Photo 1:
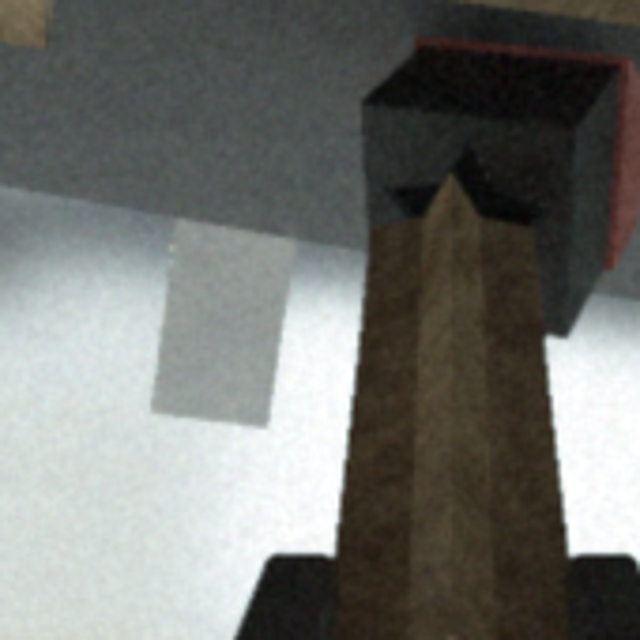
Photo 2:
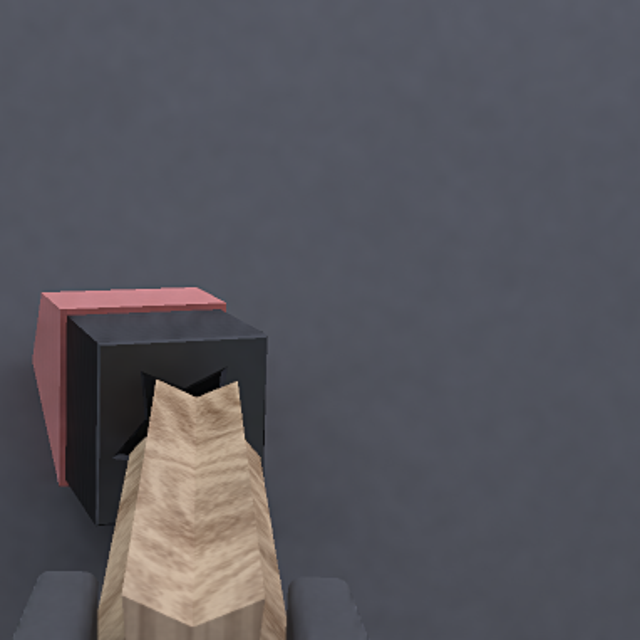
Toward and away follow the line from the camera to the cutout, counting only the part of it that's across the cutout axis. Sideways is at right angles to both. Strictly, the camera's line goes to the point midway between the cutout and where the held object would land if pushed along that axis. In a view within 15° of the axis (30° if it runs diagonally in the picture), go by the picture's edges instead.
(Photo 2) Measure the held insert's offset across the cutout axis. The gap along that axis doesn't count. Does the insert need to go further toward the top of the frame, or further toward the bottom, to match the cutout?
Further toward the bottom
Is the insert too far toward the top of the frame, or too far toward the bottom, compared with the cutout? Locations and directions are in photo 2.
Too far toward the top
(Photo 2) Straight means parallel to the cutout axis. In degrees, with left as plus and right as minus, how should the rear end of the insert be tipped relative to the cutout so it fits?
-18°
